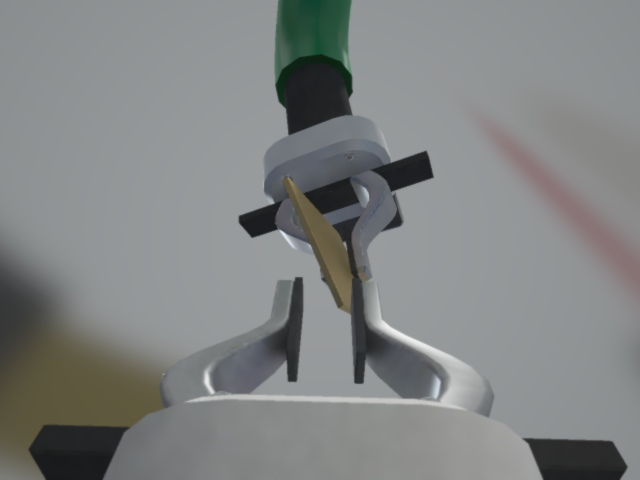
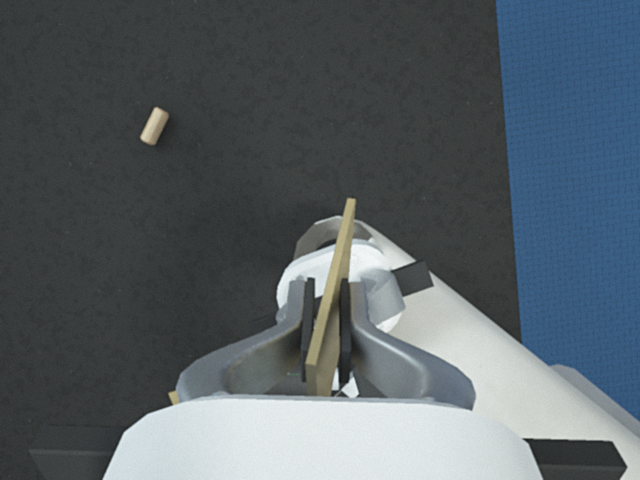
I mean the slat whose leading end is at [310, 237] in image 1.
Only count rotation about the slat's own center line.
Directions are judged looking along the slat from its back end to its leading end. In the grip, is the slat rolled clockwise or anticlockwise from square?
Clockwise
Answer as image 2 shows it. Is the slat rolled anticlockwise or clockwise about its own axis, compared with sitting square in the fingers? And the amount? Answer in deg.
Clockwise, 11°
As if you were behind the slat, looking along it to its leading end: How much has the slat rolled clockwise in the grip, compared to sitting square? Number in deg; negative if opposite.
11
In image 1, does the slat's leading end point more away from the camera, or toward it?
Toward
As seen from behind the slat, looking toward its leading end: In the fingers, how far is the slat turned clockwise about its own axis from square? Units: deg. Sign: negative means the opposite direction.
11
